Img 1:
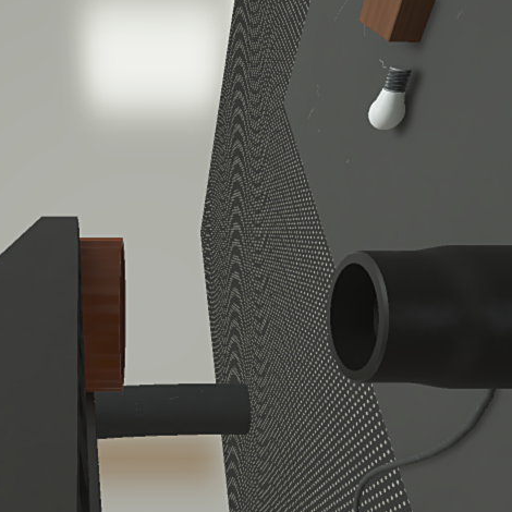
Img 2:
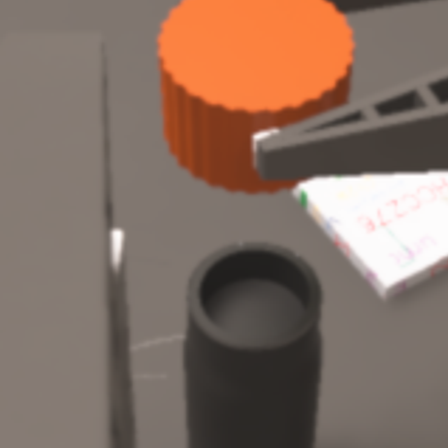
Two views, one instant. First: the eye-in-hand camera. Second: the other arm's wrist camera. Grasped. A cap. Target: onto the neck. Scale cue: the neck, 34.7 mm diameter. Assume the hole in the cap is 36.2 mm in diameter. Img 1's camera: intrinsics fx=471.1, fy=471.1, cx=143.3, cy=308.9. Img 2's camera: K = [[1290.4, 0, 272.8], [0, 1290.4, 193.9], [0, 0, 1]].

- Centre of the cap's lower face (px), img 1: (123, 314)
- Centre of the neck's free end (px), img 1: (351, 316)
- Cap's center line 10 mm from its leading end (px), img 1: (85, 314)
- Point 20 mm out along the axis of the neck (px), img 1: (276, 316)
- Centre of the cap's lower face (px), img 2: (255, 125)
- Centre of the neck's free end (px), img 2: (254, 292)
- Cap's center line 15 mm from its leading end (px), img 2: (255, 76)
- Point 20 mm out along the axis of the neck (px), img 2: (255, 242)
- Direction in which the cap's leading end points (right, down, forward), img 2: [-0.02, 0.66, 0.75]
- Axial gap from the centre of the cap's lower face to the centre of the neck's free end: 60 mm
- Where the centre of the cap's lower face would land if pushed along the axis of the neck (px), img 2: (251, 292)
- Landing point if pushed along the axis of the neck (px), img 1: (350, 314)
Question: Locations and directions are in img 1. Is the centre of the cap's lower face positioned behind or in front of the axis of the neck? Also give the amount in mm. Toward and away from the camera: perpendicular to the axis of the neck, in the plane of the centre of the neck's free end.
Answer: 0 mm
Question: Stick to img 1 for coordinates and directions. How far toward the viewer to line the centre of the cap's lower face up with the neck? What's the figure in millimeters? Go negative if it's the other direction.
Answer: 0
